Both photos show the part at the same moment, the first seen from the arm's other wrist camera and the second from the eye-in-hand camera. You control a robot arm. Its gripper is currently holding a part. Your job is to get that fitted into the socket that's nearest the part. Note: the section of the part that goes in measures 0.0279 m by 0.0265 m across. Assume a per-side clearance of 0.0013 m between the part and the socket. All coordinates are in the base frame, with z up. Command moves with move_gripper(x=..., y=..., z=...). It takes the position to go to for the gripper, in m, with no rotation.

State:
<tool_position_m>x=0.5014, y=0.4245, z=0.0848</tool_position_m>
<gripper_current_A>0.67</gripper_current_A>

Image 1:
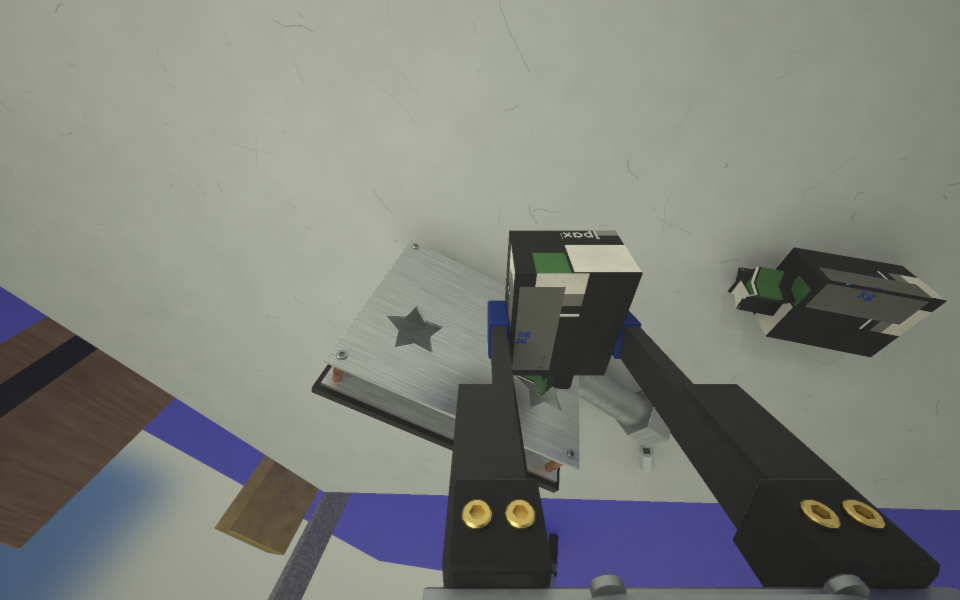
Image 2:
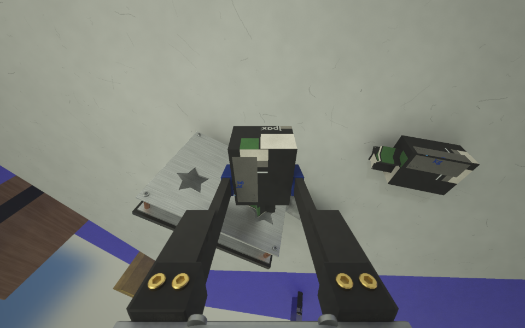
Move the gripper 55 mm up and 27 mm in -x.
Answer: move_gripper(x=0.4744, y=0.4245, z=0.1398)
